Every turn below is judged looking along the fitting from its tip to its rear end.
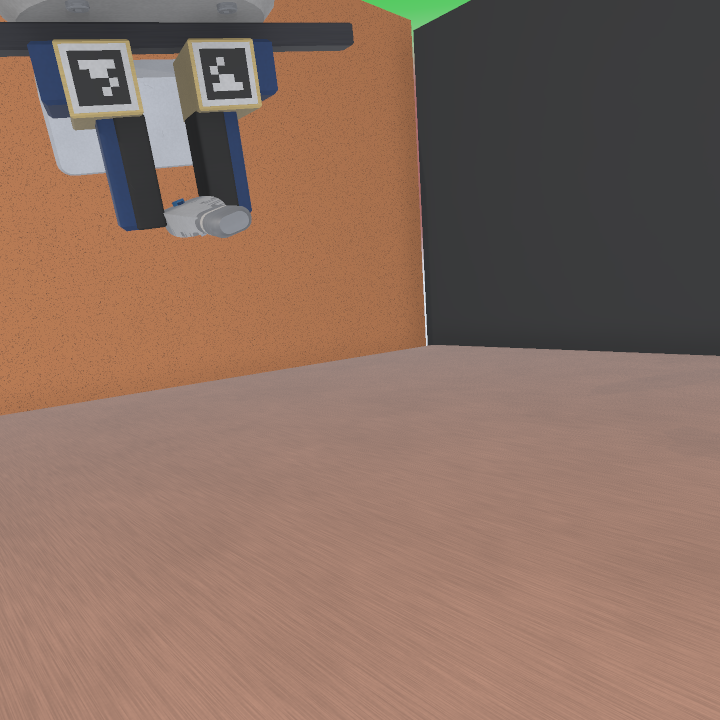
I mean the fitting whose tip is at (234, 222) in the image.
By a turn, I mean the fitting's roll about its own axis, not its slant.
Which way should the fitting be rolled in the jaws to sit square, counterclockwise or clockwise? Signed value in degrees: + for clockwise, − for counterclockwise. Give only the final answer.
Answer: 15
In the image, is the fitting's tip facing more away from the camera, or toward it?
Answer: Toward
